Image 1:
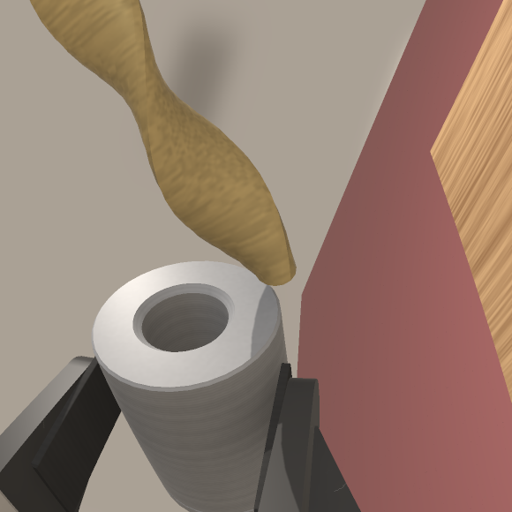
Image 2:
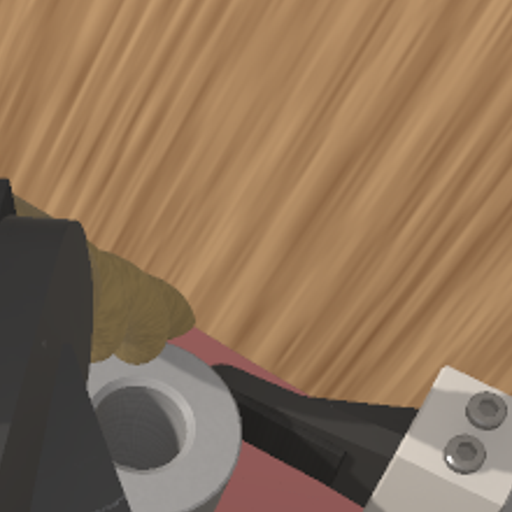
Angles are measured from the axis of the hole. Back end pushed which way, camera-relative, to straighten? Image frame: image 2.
Away from the camera.
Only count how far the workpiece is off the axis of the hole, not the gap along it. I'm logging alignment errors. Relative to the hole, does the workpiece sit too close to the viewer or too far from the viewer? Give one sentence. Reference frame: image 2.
It sits too far from the viewer.
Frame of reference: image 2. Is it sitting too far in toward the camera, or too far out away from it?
Too far out away from it
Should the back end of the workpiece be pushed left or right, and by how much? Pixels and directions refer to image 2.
Right, 8°
